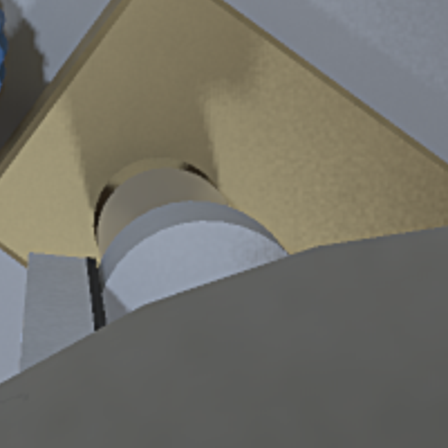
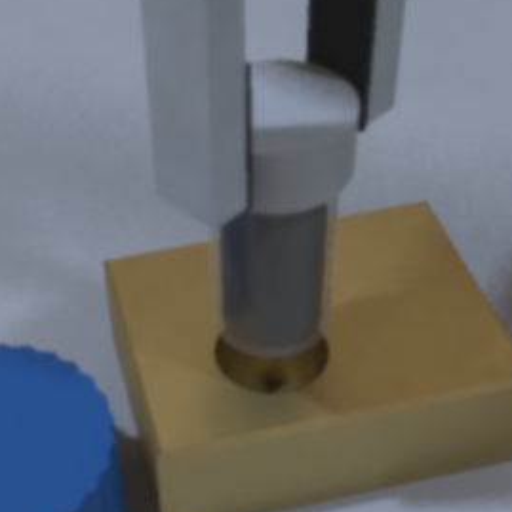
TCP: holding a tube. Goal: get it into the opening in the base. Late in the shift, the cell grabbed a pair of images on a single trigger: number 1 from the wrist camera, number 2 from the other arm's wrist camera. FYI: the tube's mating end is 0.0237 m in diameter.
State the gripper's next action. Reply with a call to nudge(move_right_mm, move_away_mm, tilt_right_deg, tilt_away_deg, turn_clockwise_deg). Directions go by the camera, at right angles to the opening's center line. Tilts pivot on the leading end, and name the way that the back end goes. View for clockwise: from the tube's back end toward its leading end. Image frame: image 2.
nudge(0.1, -0.1, 0, 0, 0)

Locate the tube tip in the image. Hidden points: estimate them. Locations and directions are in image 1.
(166, 235)

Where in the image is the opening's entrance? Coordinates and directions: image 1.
(160, 223)

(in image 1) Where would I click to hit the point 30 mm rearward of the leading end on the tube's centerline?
(187, 284)

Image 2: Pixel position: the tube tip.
(271, 319)

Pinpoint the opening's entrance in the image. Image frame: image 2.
(271, 350)

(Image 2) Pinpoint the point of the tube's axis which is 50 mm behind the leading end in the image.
(274, 113)

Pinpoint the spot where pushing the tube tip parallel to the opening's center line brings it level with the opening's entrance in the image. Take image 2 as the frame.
(270, 350)

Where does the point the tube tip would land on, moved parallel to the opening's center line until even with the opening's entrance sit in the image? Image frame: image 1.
(160, 223)
